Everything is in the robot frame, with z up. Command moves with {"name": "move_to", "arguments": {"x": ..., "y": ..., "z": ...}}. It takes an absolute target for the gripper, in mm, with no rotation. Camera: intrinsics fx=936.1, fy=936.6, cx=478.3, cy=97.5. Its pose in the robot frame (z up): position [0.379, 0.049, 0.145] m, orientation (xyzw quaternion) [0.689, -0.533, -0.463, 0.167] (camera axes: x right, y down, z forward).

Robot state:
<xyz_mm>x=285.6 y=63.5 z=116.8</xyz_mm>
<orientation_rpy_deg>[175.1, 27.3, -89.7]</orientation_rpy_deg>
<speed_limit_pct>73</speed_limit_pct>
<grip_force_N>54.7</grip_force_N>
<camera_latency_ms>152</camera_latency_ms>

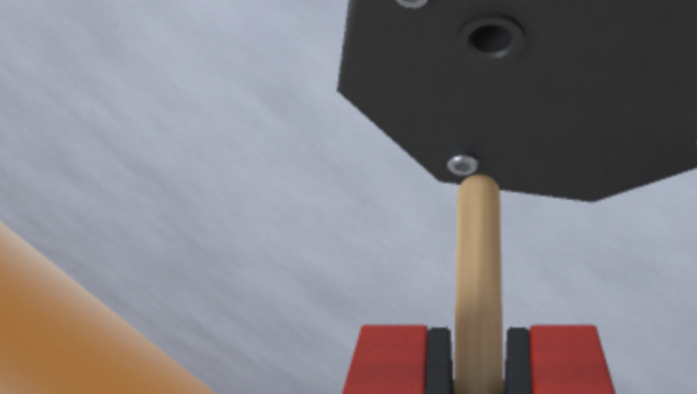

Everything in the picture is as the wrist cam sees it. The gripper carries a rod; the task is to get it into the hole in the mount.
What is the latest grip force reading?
54.7 N
